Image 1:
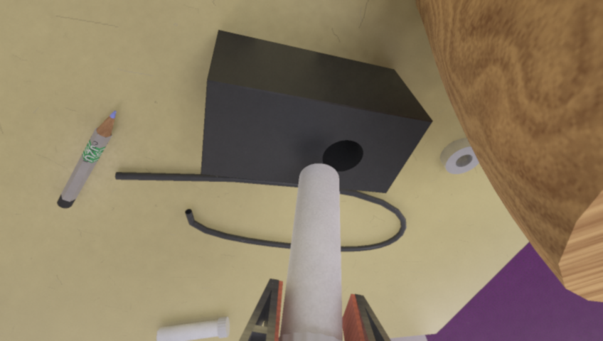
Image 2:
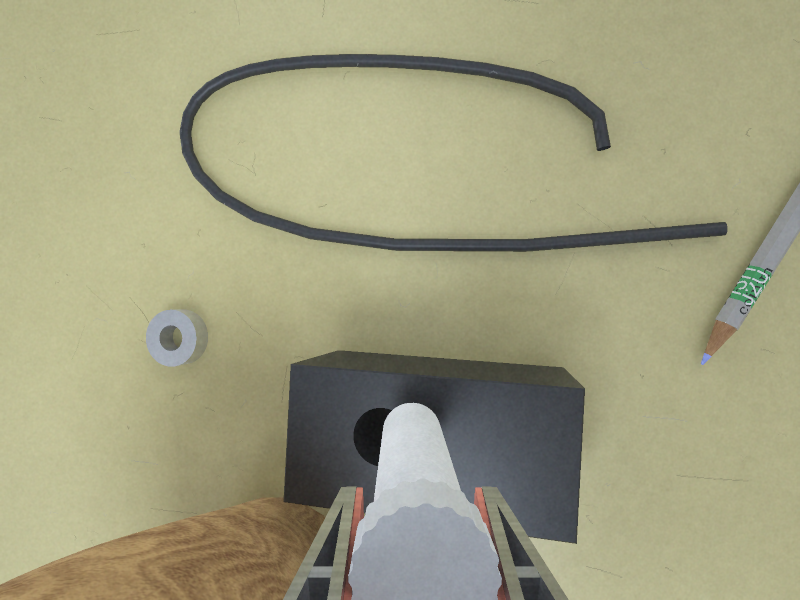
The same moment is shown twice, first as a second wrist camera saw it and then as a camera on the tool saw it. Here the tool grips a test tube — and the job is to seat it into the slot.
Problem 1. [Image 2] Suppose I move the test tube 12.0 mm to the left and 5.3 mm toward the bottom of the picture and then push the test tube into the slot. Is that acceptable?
Not yet. Swing the test tube's rear end 11 deg to the left, pivoting on its leading end. Then make that move, and push it straight in.
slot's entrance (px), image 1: (342, 156)
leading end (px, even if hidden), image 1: (319, 177)
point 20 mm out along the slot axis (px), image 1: (352, 187)
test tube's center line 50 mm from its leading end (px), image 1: (314, 278)
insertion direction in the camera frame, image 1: [-0.11, -0.68, 0.72]
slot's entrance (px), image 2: (381, 437)
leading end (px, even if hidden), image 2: (411, 430)
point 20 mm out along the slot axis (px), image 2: (365, 455)
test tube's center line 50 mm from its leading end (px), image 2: (417, 494)
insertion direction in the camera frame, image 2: [0.20, 0.01, 0.98]
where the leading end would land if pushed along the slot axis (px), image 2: (416, 423)
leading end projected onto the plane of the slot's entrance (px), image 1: (315, 162)
